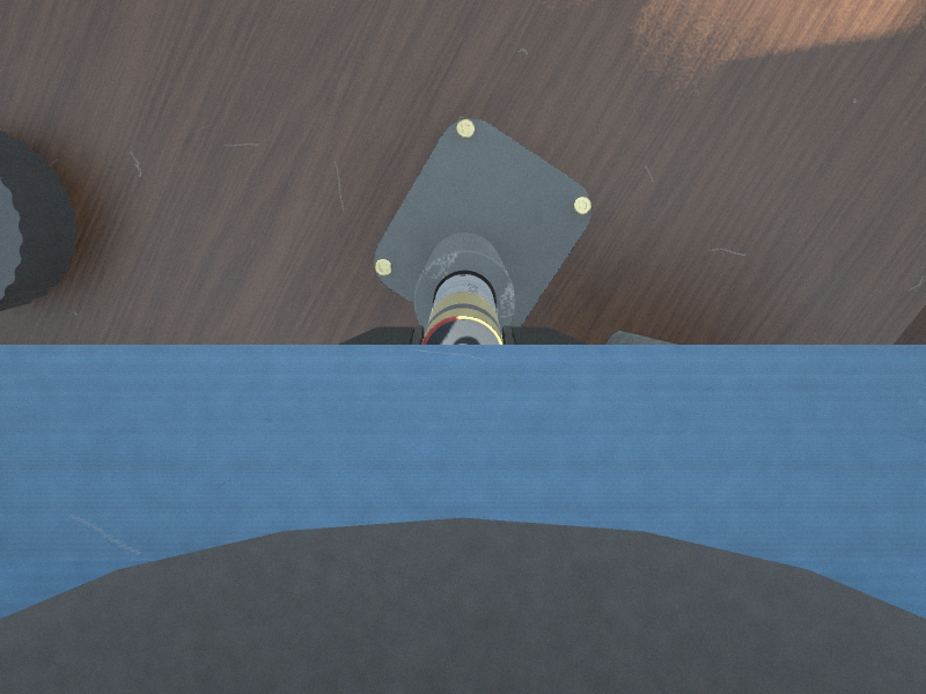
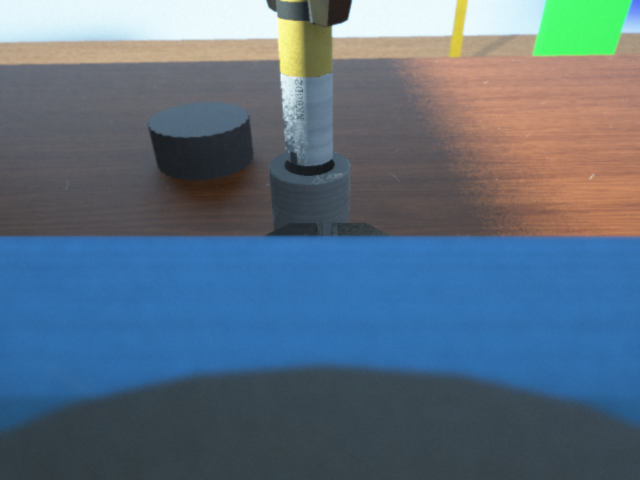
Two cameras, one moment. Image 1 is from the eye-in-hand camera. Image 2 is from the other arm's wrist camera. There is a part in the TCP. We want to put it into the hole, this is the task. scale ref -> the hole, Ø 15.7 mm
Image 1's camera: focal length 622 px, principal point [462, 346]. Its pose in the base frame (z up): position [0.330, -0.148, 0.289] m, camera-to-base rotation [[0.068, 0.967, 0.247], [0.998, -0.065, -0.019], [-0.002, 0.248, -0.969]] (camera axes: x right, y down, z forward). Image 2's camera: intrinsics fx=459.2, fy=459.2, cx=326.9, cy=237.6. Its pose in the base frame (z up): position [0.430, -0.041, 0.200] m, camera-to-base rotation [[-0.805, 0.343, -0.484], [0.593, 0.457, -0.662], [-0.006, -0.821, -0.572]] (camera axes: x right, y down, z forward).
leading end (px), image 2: [309, 156]
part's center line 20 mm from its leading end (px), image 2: [307, 91]
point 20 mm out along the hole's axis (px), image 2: [307, 100]
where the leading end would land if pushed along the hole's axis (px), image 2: [309, 164]
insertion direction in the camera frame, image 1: [0.00, -0.25, 0.97]
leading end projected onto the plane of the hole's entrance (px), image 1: [464, 301]
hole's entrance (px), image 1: [464, 301]
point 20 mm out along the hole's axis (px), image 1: [464, 318]
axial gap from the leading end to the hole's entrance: 2.5 mm
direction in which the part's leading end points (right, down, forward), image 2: [0.01, 0.82, 0.57]
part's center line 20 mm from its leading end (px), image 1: [463, 320]
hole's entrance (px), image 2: [309, 164]
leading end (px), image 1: [464, 303]
